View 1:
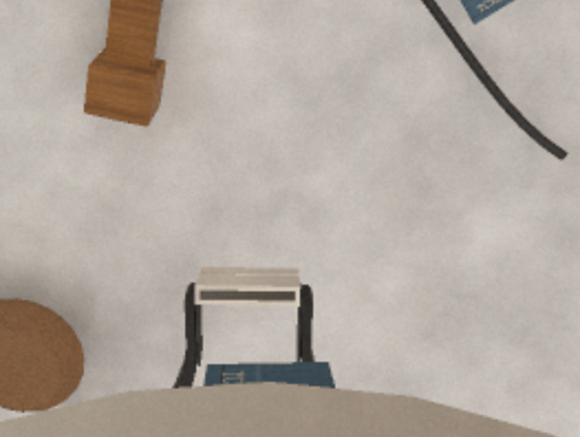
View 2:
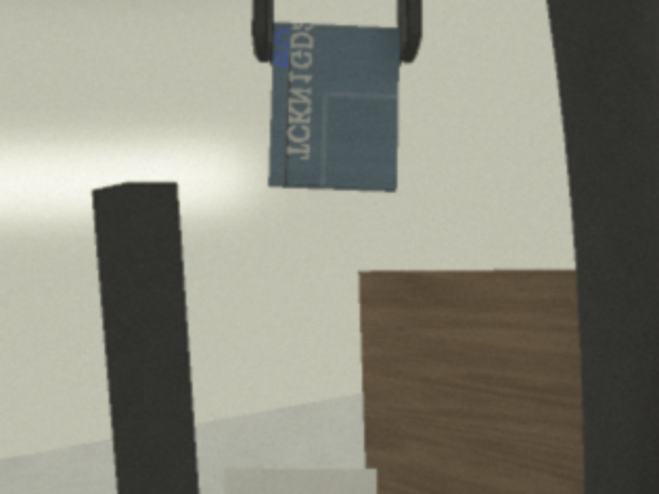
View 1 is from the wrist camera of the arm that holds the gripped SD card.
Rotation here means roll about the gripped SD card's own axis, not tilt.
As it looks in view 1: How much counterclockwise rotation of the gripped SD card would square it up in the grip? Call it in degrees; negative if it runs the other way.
-2
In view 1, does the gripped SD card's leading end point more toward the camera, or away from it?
away
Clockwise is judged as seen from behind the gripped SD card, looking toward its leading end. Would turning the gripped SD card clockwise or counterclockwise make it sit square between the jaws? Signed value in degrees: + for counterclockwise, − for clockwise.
-2
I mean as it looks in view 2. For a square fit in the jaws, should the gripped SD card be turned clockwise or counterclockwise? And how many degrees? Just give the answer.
counterclockwise, 2°
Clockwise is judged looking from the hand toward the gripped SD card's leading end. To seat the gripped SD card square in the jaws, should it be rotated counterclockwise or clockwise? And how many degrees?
clockwise, 2°
